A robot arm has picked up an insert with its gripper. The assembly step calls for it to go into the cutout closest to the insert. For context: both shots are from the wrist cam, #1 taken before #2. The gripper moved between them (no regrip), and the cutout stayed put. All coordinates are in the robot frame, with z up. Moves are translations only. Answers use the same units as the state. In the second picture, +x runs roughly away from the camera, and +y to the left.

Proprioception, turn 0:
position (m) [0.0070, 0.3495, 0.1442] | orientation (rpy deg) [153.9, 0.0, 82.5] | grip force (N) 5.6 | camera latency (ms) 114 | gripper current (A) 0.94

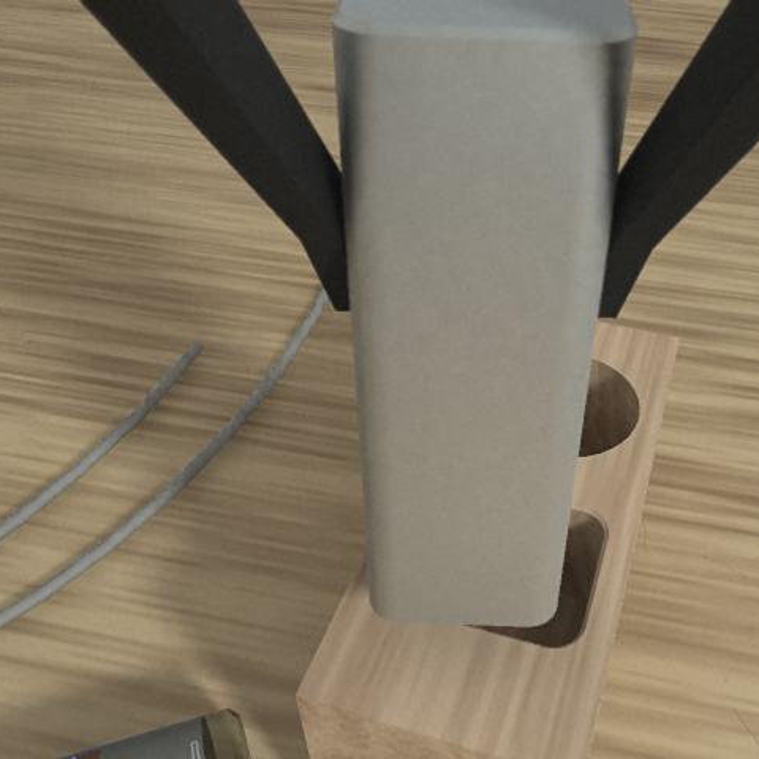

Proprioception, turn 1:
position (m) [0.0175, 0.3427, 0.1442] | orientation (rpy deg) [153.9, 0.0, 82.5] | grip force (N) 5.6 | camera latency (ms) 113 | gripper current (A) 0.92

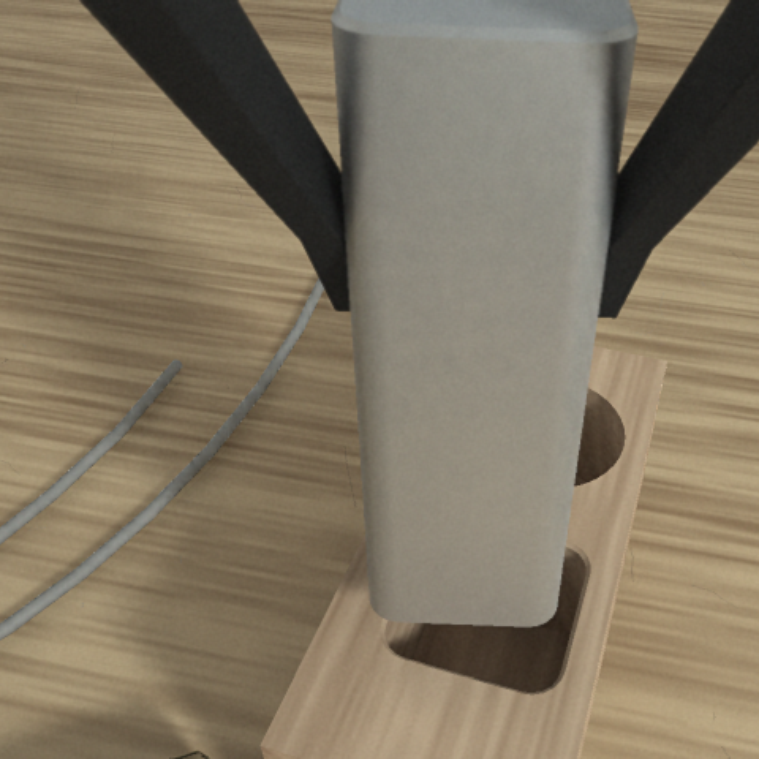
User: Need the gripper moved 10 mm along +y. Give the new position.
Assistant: [0.0175, 0.3527, 0.1442]
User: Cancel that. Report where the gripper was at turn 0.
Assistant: [0.0070, 0.3495, 0.1442]
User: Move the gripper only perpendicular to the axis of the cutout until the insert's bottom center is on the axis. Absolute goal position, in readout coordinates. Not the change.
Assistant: [0.0148, 0.3374, 0.1442]
